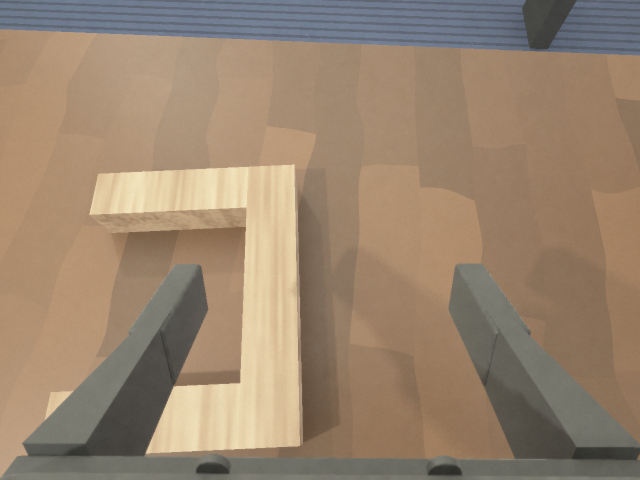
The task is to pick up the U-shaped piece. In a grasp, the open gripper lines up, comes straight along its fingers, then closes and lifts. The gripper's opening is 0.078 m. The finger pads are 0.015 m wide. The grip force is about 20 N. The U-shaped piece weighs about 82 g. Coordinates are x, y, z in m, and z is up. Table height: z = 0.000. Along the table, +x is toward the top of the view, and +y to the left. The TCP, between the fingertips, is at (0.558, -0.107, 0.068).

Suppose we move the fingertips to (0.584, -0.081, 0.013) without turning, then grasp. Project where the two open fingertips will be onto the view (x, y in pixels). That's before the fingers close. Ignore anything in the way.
(189, 269) and (354, 269)

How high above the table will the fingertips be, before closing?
0.013 m

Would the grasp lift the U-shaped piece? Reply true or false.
true

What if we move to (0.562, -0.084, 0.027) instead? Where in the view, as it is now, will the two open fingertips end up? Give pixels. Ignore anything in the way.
(180, 306) and (366, 306)

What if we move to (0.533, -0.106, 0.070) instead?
(190, 367) and (461, 367)
